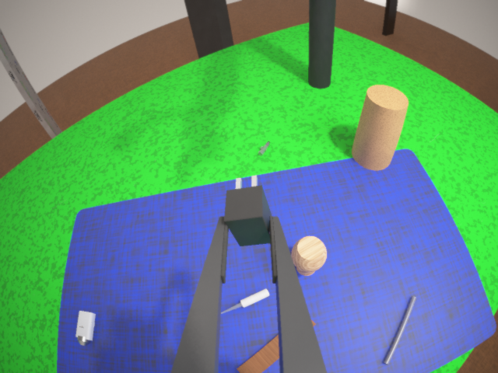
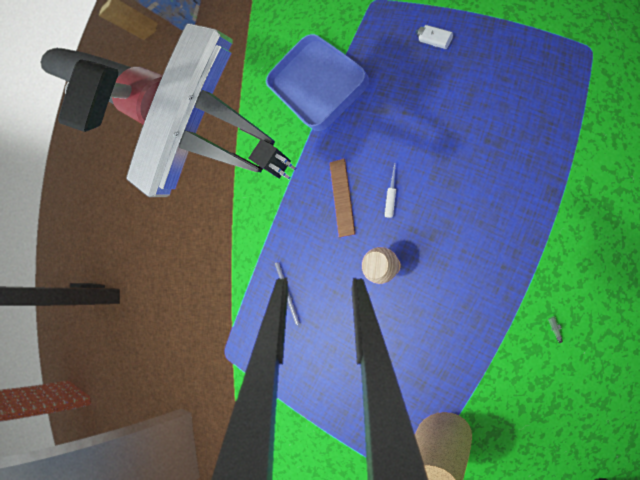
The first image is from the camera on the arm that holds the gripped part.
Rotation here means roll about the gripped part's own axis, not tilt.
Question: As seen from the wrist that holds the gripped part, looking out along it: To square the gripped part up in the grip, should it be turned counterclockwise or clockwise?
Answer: Clockwise
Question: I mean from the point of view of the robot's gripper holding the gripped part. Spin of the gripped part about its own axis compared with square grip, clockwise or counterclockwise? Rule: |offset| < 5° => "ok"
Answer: Counterclockwise
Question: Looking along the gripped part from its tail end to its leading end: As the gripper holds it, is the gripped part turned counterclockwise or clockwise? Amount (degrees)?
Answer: Counterclockwise, 14°
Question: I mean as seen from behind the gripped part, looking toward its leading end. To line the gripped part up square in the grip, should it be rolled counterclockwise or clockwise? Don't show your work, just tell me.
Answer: Clockwise
